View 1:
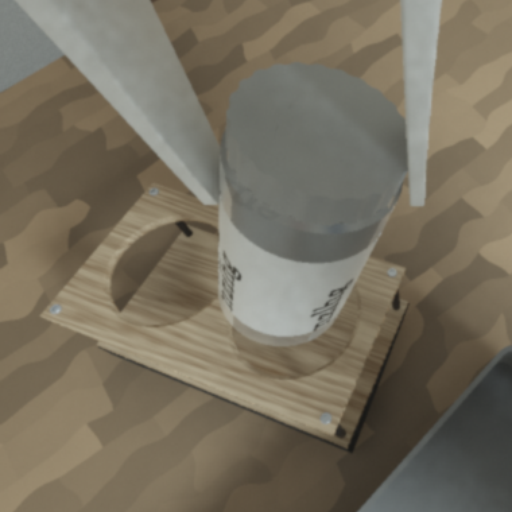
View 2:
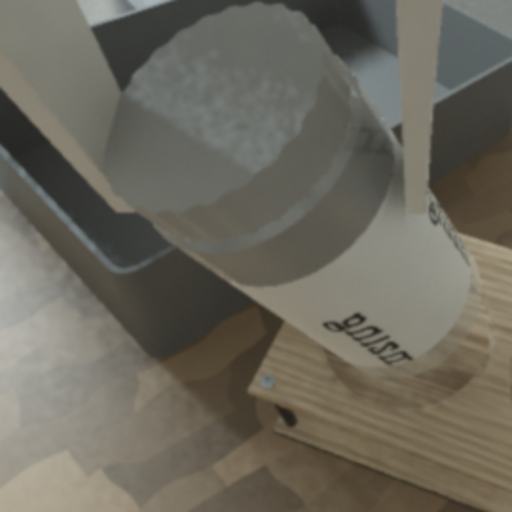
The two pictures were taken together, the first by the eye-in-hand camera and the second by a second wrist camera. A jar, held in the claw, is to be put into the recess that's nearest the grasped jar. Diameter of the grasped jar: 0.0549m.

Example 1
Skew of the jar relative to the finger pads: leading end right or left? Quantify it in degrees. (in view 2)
Right, 20.3°
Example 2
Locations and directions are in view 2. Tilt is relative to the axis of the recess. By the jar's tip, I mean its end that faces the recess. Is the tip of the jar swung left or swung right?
It's swung right.
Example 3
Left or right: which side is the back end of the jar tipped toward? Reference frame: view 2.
Left
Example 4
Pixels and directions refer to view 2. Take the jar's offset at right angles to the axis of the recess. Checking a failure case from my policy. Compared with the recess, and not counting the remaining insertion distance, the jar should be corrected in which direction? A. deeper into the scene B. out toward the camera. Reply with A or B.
A
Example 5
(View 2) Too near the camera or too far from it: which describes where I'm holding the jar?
Too near the camera.
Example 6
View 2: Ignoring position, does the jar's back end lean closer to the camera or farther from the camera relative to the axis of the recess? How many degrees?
Closer, 2.1°
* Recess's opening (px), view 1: (294, 312)
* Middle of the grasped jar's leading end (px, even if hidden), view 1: (283, 290)
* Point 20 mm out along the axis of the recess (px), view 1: (284, 296)
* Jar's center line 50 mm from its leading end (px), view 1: (298, 232)
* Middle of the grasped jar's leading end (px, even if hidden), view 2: (404, 301)
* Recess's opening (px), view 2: (406, 325)
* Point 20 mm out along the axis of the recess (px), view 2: (404, 300)
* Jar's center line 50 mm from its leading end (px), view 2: (337, 232)
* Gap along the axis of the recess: 23 mm
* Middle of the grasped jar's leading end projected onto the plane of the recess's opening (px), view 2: (406, 329)
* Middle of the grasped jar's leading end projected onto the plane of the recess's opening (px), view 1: (295, 309)
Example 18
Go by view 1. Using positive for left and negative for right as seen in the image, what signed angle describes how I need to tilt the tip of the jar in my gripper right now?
-20.3°
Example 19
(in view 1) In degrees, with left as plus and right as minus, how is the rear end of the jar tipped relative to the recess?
-20.3°
